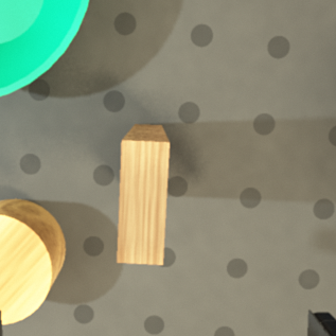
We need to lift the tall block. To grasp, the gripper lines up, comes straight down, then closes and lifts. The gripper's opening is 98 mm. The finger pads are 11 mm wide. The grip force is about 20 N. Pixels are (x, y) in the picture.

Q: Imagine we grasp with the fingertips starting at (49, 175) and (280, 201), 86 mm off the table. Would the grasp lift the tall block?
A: Yes
